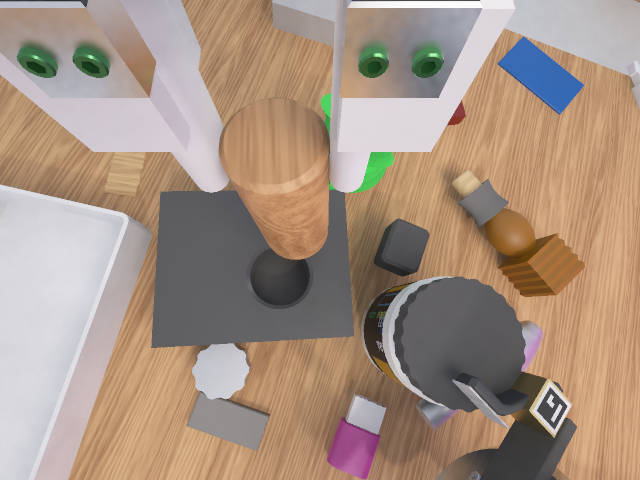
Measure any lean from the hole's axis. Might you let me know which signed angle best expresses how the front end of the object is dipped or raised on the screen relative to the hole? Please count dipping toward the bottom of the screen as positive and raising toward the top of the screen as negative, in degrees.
+5°
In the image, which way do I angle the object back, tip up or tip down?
Tip up
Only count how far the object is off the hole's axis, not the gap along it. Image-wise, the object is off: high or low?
High
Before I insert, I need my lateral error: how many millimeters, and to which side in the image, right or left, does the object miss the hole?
8.4 mm, right
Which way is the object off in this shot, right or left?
It's off to the right.
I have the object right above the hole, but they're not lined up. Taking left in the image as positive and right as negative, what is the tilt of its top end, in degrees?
6°
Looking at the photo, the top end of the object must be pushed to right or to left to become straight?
right
